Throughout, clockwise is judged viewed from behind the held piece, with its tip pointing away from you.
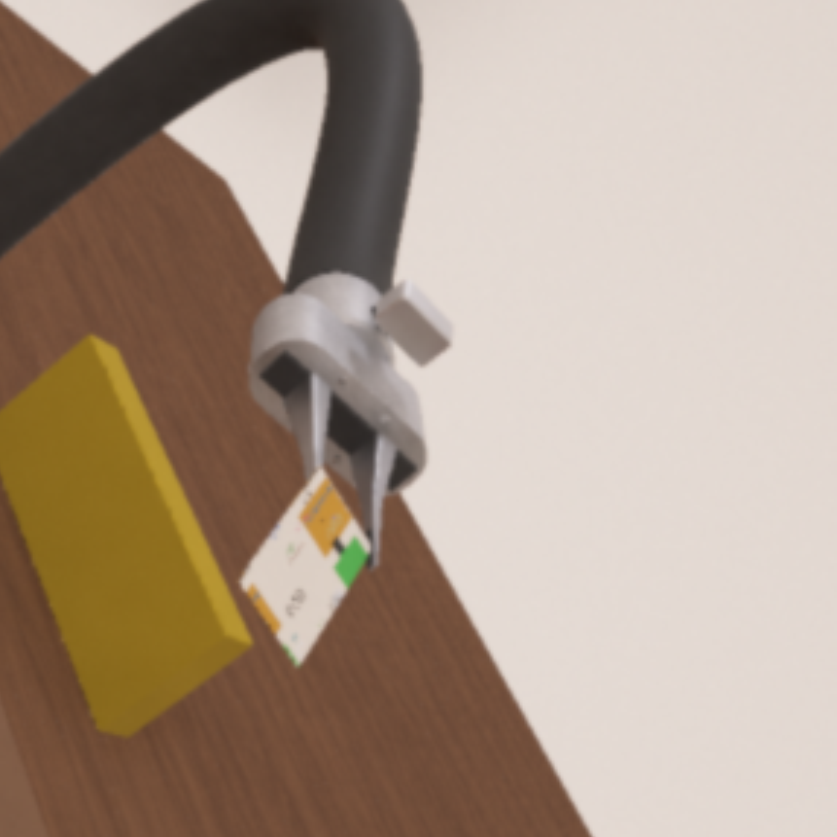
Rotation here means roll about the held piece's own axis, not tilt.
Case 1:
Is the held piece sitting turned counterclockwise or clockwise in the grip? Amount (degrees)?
counterclockwise, 12°
